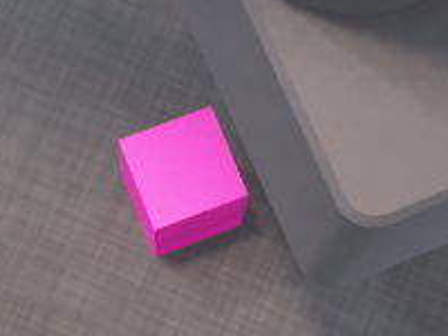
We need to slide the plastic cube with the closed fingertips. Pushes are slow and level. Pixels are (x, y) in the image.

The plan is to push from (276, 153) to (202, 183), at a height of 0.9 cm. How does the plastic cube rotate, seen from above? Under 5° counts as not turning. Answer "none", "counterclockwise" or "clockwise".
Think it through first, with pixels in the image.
In the image, it goes mostly left.
The center of mass is at (182, 185). Projected to the push's height, it's at (181, 192).
The push's line passes through the center of mass.
Pushing left, through the center of mass, slides it with almost no turn.
Answer: none
